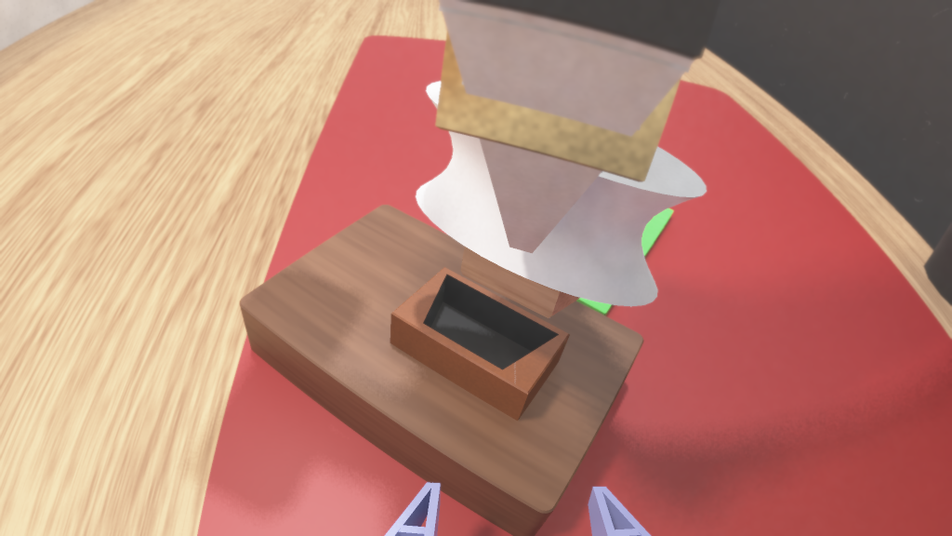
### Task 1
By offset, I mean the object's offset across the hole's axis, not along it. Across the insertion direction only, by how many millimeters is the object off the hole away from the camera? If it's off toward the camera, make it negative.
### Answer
-2 mm
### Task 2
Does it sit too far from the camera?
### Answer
No.
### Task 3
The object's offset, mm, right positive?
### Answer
6 mm
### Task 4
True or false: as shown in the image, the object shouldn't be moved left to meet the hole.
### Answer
False
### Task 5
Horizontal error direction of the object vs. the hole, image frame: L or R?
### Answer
R
